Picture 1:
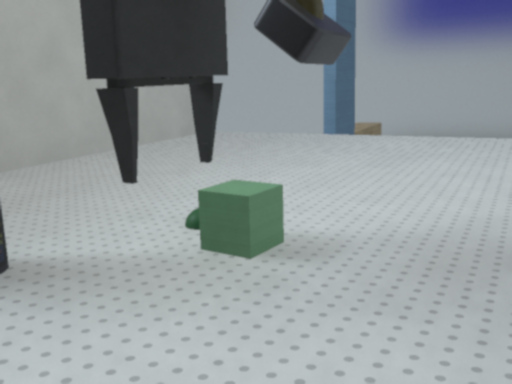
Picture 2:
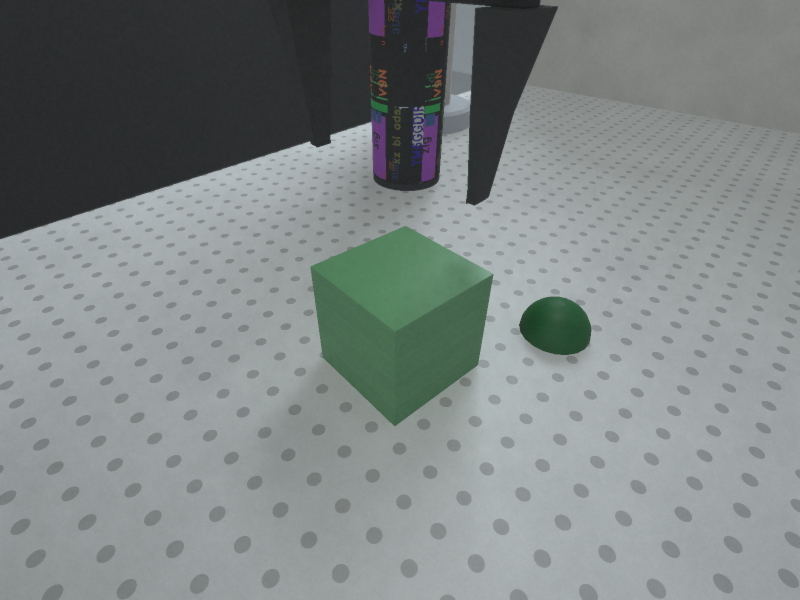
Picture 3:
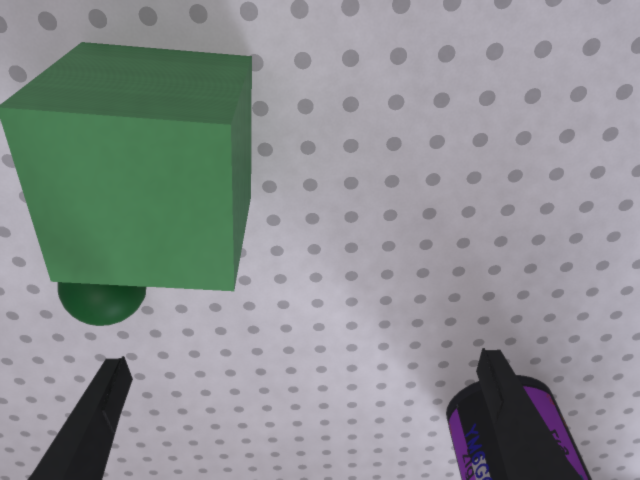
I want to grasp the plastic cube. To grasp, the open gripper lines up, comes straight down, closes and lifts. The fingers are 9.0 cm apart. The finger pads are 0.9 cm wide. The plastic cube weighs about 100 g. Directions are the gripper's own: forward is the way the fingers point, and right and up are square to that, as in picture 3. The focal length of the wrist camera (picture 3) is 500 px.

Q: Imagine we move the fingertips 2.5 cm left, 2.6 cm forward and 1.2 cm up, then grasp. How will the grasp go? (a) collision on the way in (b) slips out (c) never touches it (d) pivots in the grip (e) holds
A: b

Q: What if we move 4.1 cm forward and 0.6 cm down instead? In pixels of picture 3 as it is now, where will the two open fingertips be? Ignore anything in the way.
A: (169, 279) and (442, 273)

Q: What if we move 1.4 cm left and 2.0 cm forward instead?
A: (98, 312) and (410, 306)

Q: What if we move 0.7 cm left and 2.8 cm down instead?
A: (130, 431) and (439, 423)

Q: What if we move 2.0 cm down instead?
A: (146, 413) and (466, 406)

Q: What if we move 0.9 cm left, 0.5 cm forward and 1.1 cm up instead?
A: (86, 324) and (445, 316)
